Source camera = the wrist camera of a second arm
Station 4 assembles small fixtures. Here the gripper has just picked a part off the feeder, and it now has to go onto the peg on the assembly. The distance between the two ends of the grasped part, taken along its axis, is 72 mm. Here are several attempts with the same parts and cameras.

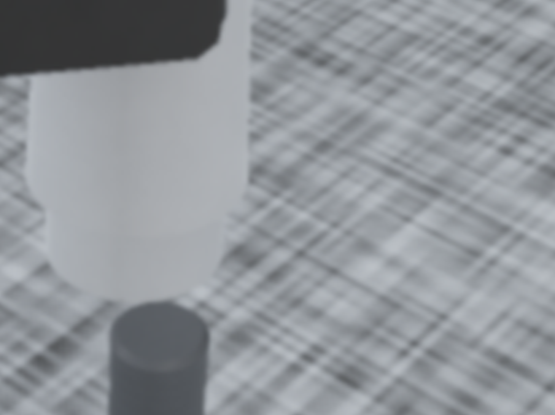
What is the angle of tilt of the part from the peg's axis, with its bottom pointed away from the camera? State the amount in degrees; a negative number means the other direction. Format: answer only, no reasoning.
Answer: -4
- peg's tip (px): (159,330)

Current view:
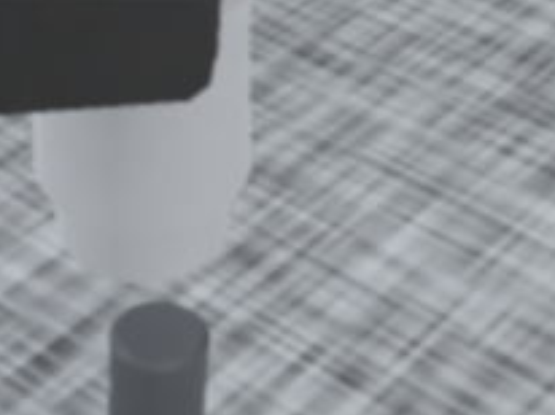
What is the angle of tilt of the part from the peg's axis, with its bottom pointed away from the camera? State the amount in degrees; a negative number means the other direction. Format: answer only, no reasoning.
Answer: +7
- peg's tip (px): (159,330)

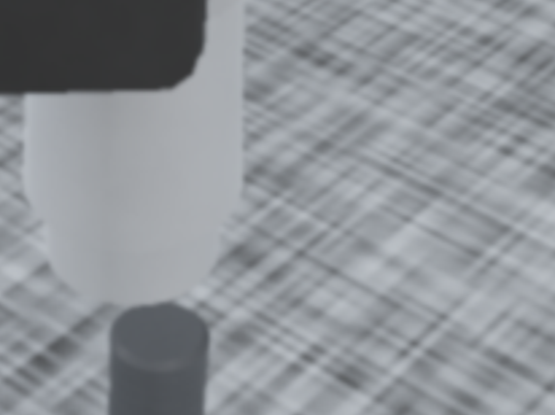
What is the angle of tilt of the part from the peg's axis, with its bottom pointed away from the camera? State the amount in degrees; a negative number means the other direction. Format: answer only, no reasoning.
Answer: +3
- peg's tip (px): (159,330)
